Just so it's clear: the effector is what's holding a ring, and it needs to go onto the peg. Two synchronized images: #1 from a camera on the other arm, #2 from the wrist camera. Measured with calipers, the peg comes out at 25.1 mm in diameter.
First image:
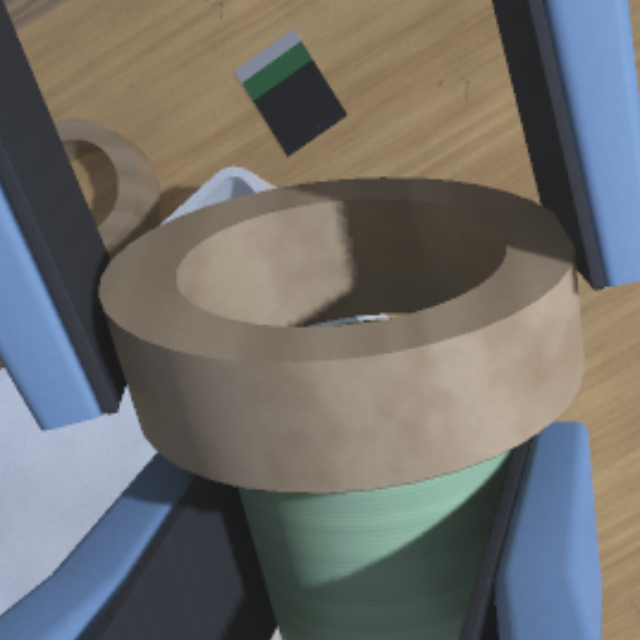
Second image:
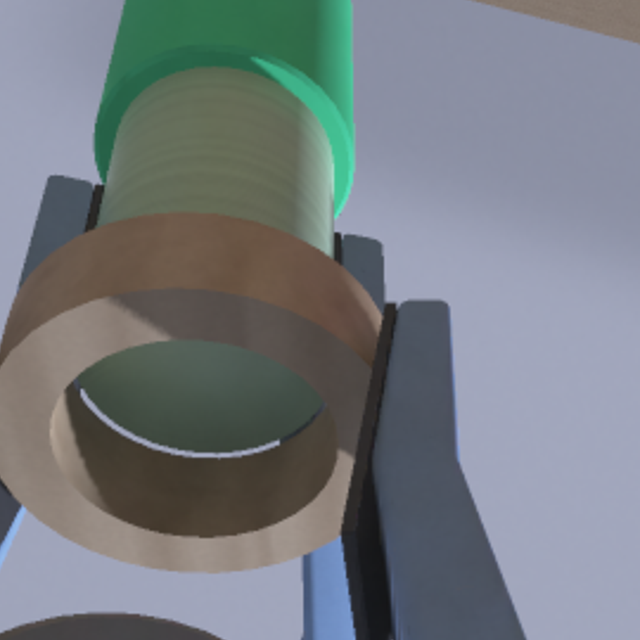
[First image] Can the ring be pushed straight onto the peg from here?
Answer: Yes. It's lined up and straight, so guide it straight on.
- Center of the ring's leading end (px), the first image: (368, 378)
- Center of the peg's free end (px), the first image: (369, 381)
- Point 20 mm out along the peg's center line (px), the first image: (322, 150)
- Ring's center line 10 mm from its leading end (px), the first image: (347, 269)
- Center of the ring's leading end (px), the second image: (205, 366)
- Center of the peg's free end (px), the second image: (205, 364)
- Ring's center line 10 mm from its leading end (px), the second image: (198, 438)
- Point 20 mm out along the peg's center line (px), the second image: (189, 515)
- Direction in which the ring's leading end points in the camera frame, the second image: [-0.11, -0.71, 0.69]
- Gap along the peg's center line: 0.3 mm
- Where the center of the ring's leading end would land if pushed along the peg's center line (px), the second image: (205, 364)
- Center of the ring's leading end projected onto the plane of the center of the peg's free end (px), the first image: (369, 381)
